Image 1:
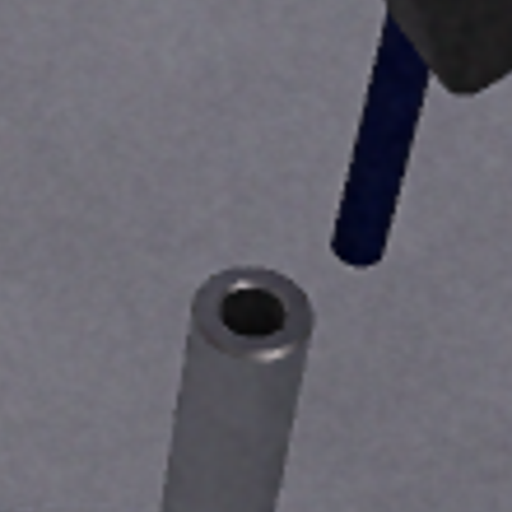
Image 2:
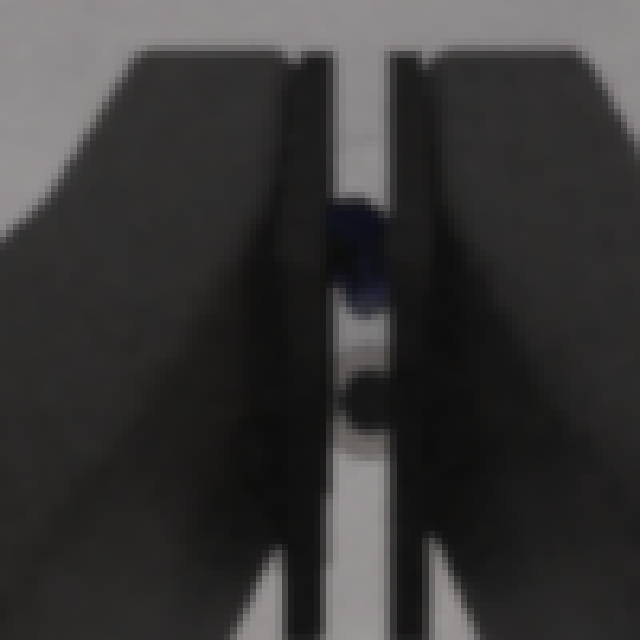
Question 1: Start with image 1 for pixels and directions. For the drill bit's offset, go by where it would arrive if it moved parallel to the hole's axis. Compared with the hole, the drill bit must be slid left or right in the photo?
Left

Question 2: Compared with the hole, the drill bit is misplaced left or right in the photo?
Right

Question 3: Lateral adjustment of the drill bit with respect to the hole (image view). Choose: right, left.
Left

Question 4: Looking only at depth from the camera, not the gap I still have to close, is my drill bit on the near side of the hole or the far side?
It's on the far side.

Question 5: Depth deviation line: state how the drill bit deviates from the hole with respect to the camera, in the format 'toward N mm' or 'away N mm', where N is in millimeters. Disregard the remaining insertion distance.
away 4.7 mm

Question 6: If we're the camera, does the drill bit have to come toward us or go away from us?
toward us
